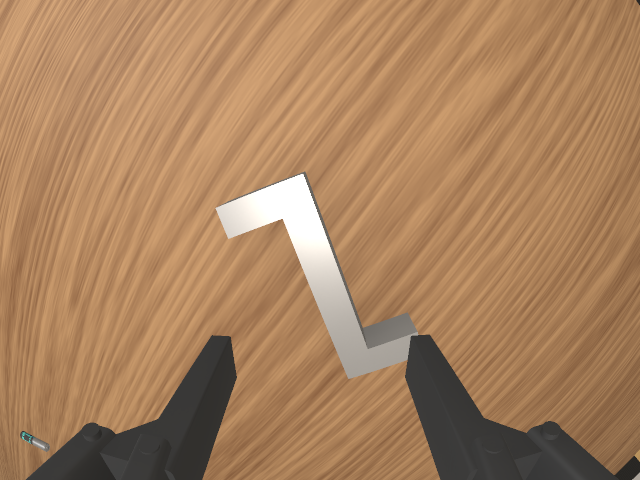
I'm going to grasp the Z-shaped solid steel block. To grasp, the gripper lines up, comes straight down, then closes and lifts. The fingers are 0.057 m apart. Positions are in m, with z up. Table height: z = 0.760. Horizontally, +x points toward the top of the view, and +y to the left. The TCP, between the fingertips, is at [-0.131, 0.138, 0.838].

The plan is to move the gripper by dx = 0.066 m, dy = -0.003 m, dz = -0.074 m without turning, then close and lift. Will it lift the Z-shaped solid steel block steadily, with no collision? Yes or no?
No

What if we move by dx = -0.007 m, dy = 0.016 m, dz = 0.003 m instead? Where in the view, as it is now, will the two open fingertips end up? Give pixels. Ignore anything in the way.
[190, 376] and [361, 382]

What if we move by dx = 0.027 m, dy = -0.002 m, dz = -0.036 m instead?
[253, 248] and [396, 248]

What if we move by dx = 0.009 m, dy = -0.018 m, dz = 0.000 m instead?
[286, 337] and [462, 331]

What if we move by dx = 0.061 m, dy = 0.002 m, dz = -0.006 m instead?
[216, 164] and [411, 162]
